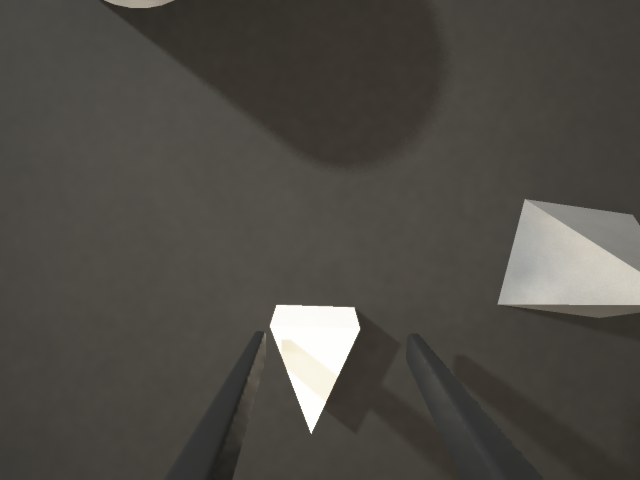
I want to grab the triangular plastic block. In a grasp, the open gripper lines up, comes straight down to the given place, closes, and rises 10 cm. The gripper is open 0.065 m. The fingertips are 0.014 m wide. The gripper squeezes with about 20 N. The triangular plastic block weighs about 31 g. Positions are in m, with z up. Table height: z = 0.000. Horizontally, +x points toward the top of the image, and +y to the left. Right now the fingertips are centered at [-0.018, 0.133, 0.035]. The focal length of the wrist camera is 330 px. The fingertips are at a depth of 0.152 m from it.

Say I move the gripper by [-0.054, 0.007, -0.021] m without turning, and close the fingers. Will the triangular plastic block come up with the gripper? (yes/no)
yes

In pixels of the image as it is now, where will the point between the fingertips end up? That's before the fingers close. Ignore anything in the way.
[321, 415]

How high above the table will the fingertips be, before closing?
0.014 m

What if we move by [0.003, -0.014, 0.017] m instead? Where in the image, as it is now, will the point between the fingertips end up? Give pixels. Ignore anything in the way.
[371, 359]

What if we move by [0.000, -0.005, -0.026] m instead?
[342, 321]

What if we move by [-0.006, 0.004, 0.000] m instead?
[326, 357]

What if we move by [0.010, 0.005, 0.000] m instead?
[324, 325]

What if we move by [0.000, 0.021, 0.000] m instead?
[291, 345]

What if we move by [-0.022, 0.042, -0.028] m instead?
[257, 356]
